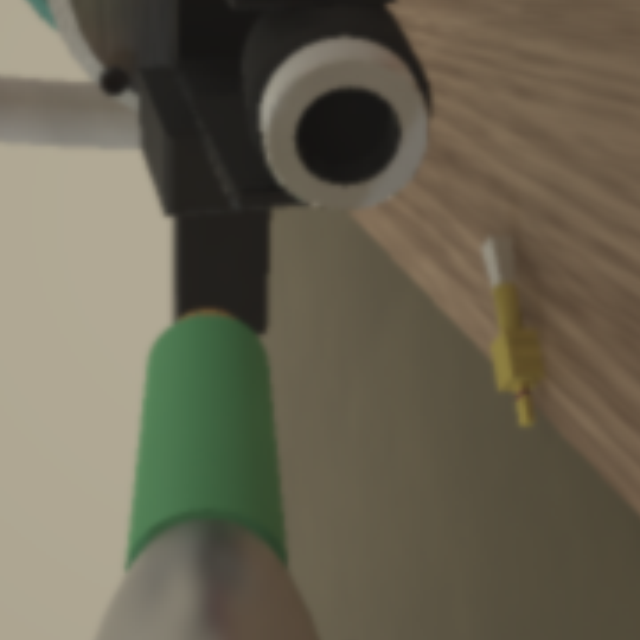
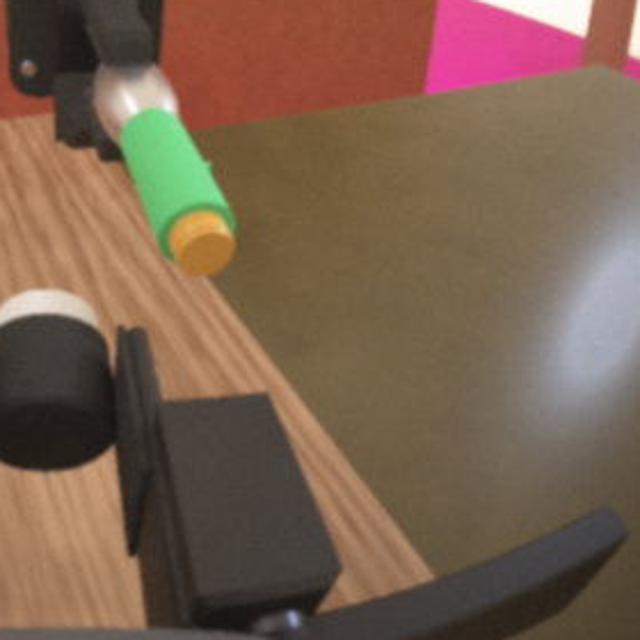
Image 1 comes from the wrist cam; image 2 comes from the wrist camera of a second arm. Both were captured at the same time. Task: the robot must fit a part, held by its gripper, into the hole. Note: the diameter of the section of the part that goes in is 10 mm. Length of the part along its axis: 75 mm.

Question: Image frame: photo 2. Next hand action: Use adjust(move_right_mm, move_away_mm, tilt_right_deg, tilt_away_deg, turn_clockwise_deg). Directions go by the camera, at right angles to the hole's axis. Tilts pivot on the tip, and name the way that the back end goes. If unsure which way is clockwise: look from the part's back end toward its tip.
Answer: adjust(-28.4, 9.9, 5, 2, 0)
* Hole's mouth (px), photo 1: (347, 137)
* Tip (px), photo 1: (208, 345)
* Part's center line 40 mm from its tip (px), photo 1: (207, 578)
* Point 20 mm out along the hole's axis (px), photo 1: (374, 222)
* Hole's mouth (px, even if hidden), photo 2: (45, 325)
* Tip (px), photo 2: (206, 255)
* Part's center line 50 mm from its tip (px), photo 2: (140, 114)
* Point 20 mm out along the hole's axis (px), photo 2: (45, 253)
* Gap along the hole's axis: 0.7 mm
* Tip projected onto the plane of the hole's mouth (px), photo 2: (207, 257)
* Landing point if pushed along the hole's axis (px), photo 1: (208, 342)
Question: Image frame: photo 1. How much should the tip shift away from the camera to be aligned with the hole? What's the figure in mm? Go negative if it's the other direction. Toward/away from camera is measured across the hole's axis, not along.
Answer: -23.7
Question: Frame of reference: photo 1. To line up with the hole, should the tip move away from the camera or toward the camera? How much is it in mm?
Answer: Toward, 23.7 mm
